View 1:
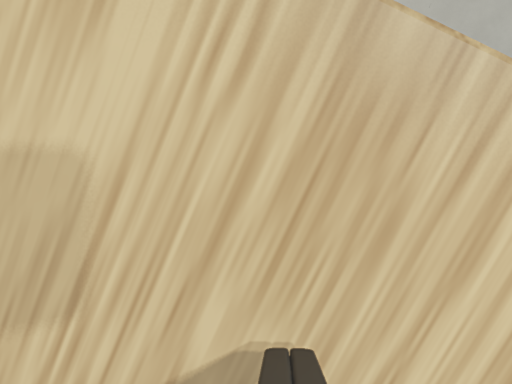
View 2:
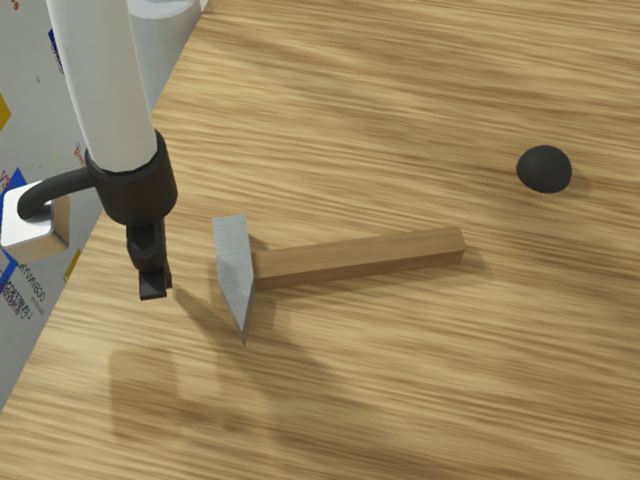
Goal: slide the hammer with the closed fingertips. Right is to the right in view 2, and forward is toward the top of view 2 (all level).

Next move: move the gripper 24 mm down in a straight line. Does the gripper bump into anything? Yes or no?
Yes
